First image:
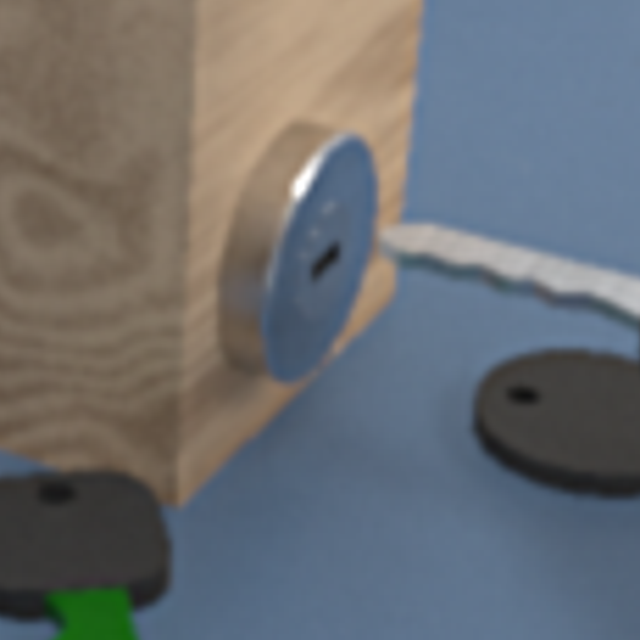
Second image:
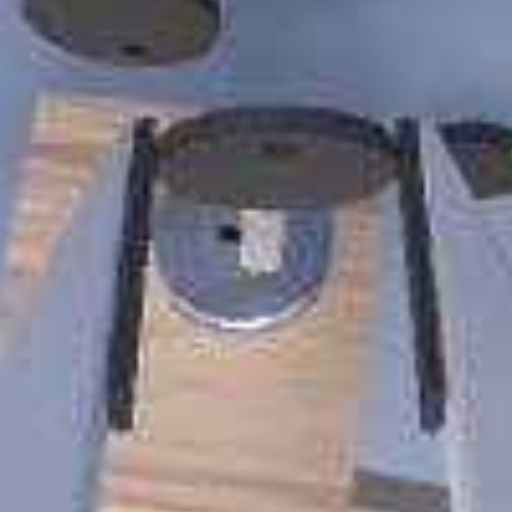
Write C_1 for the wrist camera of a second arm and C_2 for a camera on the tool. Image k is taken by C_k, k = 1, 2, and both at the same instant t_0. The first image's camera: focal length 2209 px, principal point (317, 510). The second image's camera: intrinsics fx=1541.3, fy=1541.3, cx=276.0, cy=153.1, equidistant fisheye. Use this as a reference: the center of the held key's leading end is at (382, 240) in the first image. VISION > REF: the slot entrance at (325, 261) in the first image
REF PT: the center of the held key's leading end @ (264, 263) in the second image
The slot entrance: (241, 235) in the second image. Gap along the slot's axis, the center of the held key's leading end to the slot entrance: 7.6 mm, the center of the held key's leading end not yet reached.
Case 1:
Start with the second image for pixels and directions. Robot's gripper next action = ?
Swing the held key's tail end 2.2° left and 2.8° to the far side, pivoting on its tip. Twist it 6.9° clockwise, as seen from its tail end. Shift the held key 2.9 mm left and 6.8 mm to the far side. Then slide it straight in.
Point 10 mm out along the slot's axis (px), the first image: (416, 287)
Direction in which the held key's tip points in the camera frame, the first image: [-0.88, -0.28, 0.39]
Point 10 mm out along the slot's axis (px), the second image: (239, 210)
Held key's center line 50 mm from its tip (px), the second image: (280, 130)
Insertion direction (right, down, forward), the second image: [0.00, 0.38, 0.92]
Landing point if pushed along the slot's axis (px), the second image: (264, 281)
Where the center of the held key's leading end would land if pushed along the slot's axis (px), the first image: (311, 220)
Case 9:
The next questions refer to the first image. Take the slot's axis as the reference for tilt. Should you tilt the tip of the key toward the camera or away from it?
toward
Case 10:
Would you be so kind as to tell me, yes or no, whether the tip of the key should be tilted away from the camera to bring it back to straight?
No
